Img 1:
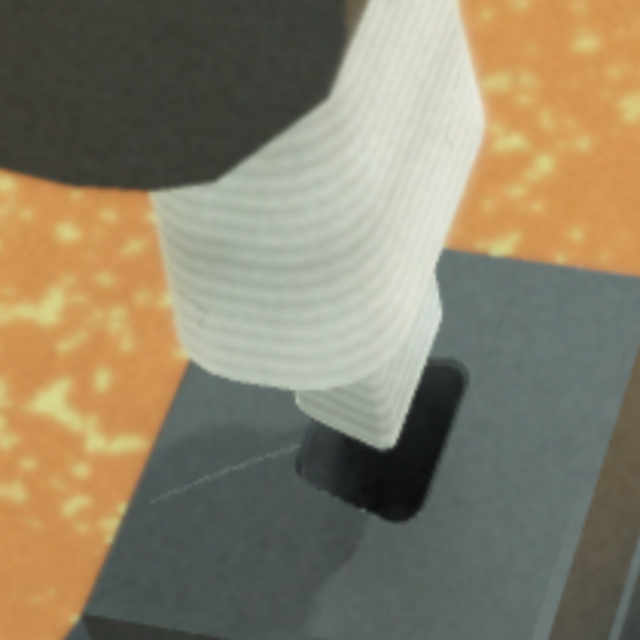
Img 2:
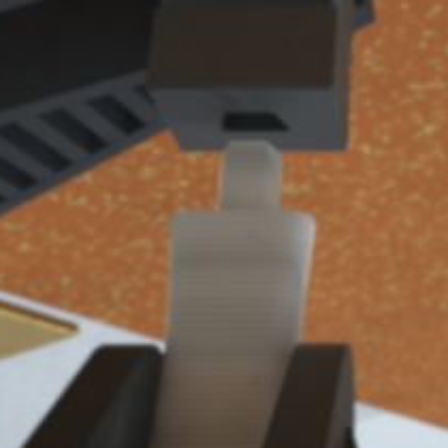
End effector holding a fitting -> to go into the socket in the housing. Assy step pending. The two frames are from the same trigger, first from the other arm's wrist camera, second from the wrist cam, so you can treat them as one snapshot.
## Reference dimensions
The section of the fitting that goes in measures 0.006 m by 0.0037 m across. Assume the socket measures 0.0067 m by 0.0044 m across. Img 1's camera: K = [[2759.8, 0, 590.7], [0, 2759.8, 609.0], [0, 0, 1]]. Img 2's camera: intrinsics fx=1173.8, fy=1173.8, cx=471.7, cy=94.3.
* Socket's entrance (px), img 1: [378, 432]
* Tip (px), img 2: [250, 147]
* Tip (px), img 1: [367, 380]
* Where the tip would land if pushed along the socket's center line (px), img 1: [378, 432]
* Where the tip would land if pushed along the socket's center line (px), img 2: [252, 122]
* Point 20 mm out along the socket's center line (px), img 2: [235, 323]
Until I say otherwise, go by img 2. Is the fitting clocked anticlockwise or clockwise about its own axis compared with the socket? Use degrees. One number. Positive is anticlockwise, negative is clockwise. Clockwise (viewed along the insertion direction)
0
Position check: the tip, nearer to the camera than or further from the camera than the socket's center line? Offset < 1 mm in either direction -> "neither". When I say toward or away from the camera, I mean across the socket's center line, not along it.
neither
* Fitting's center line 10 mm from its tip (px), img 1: [321, 164]
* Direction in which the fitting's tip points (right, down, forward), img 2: [-0.01, -0.90, 0.44]
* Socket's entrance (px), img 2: [252, 122]
